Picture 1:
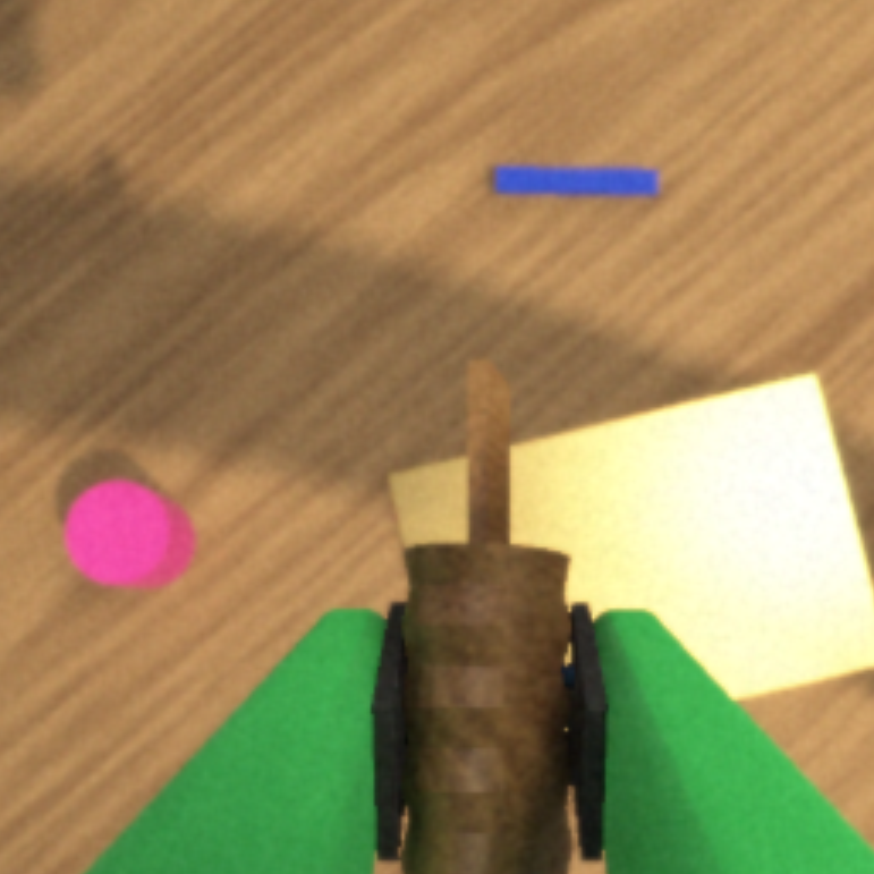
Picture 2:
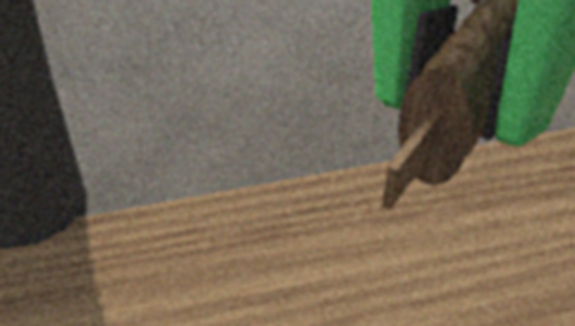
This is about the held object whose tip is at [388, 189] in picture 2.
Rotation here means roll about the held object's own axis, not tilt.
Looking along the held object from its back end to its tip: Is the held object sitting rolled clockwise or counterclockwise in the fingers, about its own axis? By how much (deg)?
11° counterclockwise
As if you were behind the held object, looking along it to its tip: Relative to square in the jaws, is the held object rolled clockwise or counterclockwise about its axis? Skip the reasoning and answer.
Counterclockwise
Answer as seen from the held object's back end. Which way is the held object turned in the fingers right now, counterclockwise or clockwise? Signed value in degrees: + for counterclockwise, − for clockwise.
+11
